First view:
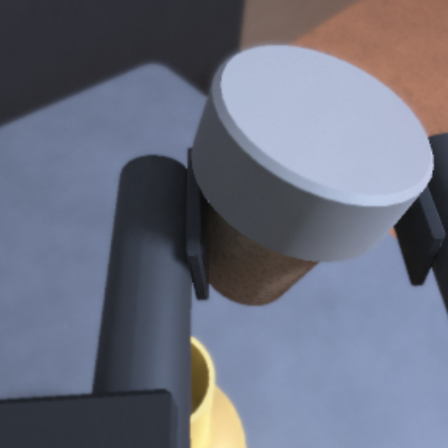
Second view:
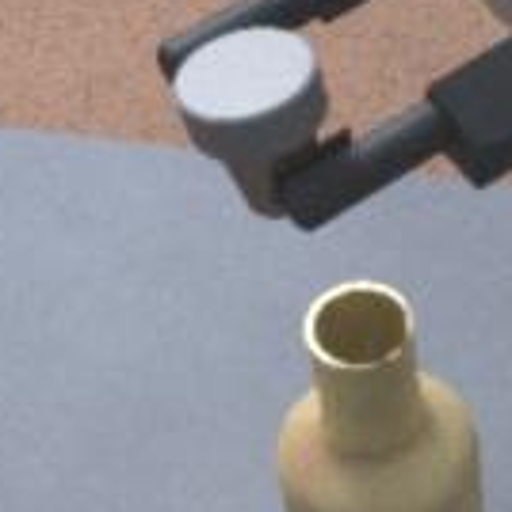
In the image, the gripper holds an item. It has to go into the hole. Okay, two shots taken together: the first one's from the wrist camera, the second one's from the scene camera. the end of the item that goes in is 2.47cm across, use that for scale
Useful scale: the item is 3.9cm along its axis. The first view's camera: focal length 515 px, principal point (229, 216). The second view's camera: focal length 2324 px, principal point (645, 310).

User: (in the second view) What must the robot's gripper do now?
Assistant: Tilt the item's back end 7° to the right and 10° toward the viewer, pivoting on its leading end. Shift the item 13.3 mm to the right and 12.5 mm toward the viewer. Then slide it straight in.
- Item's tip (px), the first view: (245, 264)
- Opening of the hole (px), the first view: (160, 377)
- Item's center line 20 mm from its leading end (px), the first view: (281, 198)
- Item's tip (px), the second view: (284, 192)
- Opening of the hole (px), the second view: (359, 325)
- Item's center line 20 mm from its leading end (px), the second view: (264, 132)
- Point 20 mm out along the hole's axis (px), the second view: (353, 279)
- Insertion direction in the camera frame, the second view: [-0.02, 0.59, 0.81]
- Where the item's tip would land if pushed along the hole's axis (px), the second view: (302, 295)
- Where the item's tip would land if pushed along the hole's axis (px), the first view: (228, 357)

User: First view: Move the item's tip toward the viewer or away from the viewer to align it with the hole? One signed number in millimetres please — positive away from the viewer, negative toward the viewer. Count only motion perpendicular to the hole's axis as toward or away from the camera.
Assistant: -6.6

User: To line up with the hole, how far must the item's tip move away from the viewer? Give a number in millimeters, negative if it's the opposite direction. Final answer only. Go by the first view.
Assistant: -6.6

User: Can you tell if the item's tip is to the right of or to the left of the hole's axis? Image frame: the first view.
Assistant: Right

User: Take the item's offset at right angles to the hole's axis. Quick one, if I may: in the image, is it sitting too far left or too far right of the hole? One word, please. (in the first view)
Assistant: right
